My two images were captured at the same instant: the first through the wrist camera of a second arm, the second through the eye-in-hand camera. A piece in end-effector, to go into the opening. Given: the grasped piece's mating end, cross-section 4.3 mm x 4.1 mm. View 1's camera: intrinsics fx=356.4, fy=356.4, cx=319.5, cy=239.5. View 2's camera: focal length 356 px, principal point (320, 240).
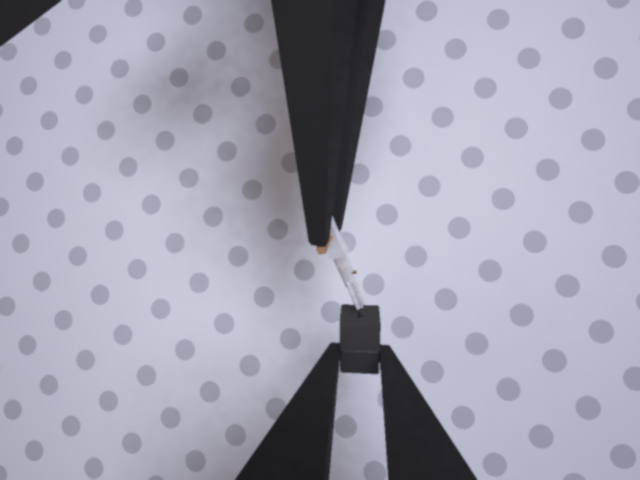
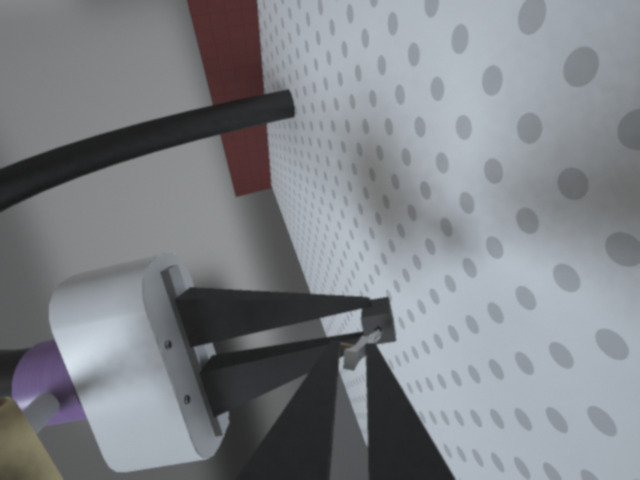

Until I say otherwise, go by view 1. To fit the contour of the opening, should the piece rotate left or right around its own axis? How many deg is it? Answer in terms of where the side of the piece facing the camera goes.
Unclear from this view: somewhere between 0° and 30° right. A closer look or another angle would help.
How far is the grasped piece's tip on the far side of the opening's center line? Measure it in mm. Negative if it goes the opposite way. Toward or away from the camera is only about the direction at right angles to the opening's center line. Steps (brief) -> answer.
View 1: tip at (360, 306), opening at (360, 314)
View 2: tip at (378, 333), opening at (378, 329)
Let g be the gap along the axis, d the offset away from view 1's camera, and s the offset to the right in view 1
s ≈ 0.0 mm
In view 1 it looks 3.5 mm out along the axis: 0.84 g + 0.54 d = 3.5
In view 2 it looks 0.0 mm across the axis (right is positive): 0.98 d + 0.18 s = 0.0
Solving: g = 4.2 mm, d = 0.0 mm
=> 0.0
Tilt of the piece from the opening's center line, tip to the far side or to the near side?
Far side
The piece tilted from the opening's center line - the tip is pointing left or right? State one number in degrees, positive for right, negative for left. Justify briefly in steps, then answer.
Tip at (360, 306)
30 mm back along its center line: (336, 247)
If it were straight, that would be at (360, 238)
The difference has a component of 24.0 px left
At about 2.63 px/mm, that's 24.0 / 2.63 = 9.1 mm
Its tail end leans asin(9.1 / 30) = 18° that way, so its tip points right
=> 18
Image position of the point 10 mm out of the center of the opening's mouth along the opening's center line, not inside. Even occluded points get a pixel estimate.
(360, 293)
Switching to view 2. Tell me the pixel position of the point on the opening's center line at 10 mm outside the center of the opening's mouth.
(378, 339)
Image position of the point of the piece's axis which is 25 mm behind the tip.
(367, 343)
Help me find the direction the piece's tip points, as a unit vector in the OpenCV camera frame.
[0.36, 0.05, 0.93]
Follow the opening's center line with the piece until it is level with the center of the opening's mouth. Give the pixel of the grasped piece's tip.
(378, 329)
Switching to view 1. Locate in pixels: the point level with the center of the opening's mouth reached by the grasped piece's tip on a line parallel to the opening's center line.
(359, 314)
